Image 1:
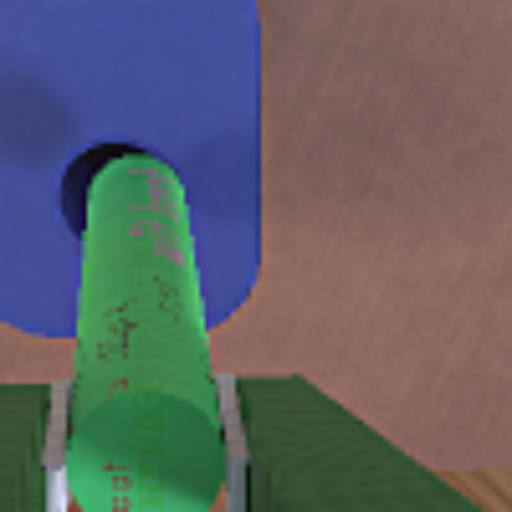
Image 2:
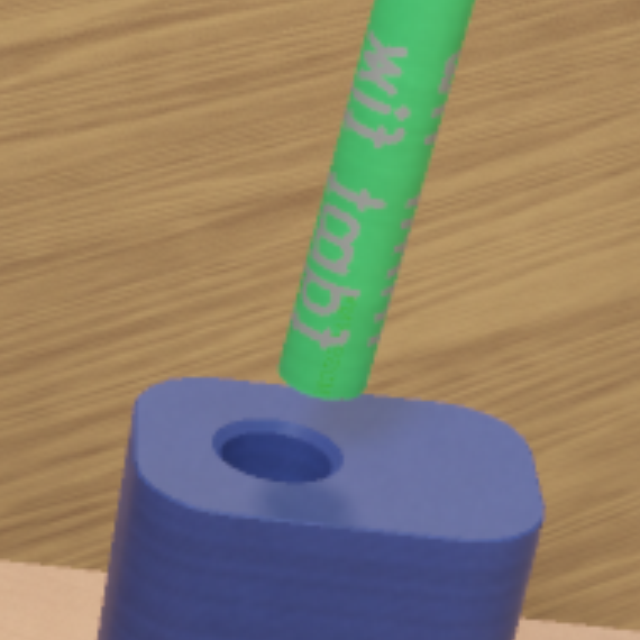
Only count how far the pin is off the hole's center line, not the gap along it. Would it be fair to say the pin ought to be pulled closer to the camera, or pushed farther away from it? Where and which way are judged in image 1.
pushed

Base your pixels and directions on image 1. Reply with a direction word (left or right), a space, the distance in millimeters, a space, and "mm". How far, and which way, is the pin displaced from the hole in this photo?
right 2.3 mm

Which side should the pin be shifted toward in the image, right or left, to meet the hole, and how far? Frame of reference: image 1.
Left, 2.3 mm

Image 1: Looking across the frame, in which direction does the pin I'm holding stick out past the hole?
To the right.

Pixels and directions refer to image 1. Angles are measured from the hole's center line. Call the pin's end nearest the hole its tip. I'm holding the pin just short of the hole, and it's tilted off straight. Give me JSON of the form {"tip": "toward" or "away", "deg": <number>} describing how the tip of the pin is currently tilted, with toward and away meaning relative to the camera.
{"tip": "away", "deg": 4}
